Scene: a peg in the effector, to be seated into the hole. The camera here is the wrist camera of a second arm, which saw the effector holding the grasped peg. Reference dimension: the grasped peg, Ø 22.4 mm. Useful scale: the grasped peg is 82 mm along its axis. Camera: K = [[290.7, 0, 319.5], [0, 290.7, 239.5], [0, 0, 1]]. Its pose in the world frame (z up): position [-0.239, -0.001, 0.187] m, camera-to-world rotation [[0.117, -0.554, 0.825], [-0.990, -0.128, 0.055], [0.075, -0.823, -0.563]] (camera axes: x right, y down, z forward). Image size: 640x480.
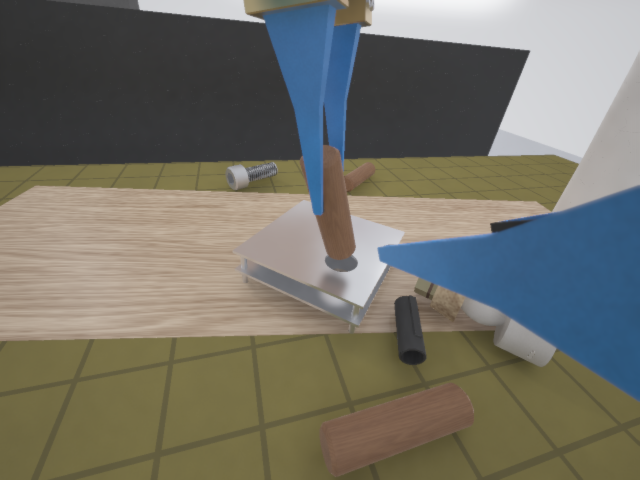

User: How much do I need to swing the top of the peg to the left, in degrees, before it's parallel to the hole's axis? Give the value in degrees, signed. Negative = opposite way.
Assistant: -13
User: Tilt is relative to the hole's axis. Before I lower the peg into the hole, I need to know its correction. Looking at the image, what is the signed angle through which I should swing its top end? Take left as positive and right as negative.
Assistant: -13°
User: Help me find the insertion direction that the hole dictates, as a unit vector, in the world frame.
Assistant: [0.00, 0.00, -1.00]
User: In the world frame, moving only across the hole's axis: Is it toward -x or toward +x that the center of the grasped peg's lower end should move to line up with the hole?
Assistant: +x
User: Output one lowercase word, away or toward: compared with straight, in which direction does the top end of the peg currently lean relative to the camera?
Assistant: toward
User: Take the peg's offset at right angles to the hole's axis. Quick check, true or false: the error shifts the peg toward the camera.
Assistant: True
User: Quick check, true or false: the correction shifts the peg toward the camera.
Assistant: False
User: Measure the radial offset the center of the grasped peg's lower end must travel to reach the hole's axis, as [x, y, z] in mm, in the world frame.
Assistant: [4.0, -1.6, 0.0]
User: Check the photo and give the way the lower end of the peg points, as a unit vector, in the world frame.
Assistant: [0.28, -0.24, -0.93]
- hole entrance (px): x=341, y=261
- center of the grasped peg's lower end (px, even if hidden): x=341, y=249
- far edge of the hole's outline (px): x=342, y=251
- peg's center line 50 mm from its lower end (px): x=329, y=198
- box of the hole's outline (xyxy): [324, 251, 357, 272]
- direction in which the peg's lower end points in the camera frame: [0.20, 0.64, 0.74]
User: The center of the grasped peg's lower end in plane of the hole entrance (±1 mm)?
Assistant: no
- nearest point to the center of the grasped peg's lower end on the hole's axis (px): x=343, y=246
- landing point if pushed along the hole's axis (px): x=338, y=264
